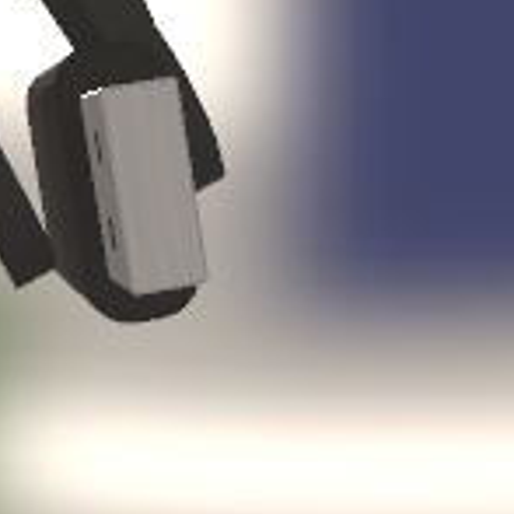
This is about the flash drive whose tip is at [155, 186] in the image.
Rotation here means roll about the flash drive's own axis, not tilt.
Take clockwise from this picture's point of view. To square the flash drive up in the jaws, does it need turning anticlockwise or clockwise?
anticlockwise
